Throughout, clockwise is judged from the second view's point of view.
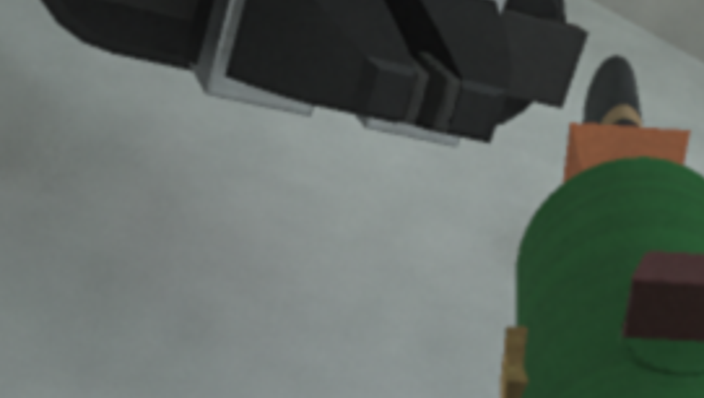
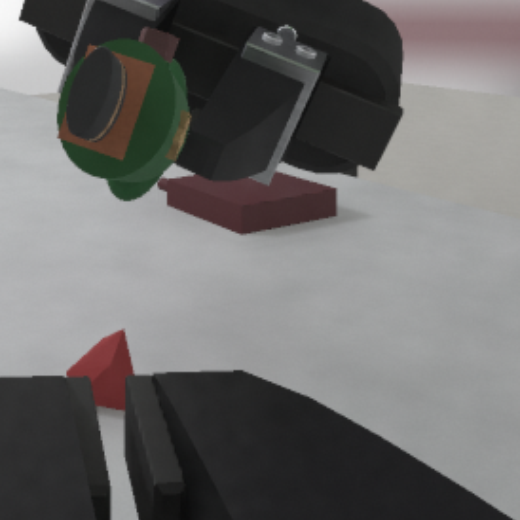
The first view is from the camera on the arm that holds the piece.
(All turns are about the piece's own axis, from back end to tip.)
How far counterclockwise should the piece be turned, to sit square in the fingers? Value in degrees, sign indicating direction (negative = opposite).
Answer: -5.3
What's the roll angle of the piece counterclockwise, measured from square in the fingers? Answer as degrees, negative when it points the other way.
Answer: +5.3
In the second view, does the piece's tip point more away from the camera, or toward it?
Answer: toward
